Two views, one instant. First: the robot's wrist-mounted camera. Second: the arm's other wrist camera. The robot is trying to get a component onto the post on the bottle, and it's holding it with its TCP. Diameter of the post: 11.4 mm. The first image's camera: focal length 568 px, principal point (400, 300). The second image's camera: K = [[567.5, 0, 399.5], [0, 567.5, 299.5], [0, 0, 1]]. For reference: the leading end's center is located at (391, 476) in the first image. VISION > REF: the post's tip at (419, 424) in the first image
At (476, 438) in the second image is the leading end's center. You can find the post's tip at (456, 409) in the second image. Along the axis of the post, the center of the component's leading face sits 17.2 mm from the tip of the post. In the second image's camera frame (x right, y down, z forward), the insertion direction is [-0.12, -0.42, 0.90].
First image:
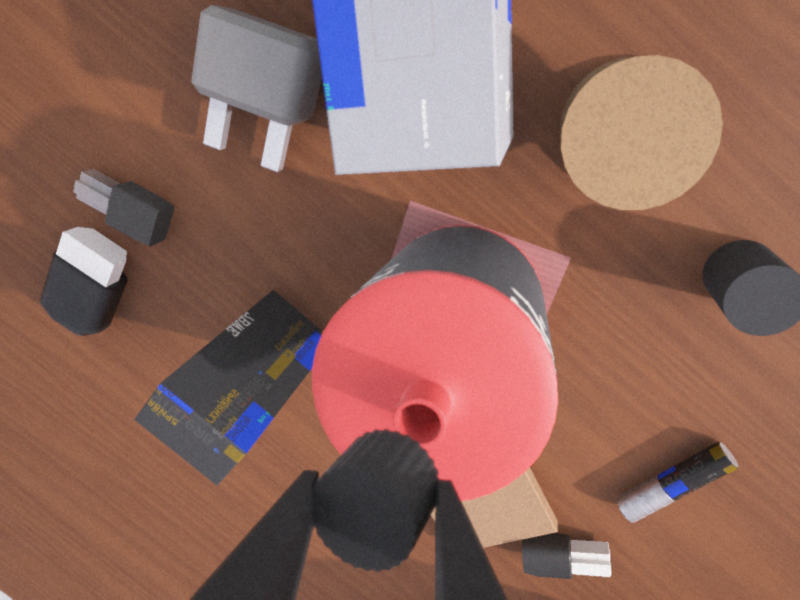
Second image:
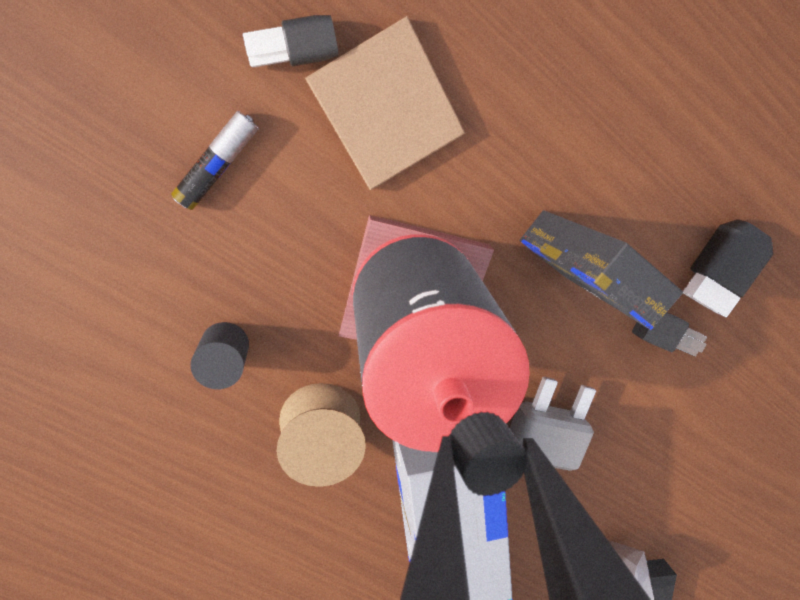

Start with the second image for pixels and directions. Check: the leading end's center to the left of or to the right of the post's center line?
right

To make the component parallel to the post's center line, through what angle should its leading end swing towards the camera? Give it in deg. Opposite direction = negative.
-4

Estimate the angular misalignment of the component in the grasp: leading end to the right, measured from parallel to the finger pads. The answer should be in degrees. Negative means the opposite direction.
-18

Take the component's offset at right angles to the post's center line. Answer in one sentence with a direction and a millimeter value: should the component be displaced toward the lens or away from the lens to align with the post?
It should be displaced 1.1 mm away from the lens.

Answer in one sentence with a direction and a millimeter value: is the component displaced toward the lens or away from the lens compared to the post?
It is displaced 1.1 mm toward the lens.

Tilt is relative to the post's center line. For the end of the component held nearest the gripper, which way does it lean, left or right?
right

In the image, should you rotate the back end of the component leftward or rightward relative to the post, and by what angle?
Leftward, 8°
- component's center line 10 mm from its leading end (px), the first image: (369, 507)
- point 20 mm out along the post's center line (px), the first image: (400, 477)
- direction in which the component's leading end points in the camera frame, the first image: [0.35, -0.24, 0.91]
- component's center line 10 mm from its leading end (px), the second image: (490, 460)
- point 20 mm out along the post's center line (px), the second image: (471, 450)
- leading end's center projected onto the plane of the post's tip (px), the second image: (463, 404)
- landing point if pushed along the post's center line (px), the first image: (408, 431)
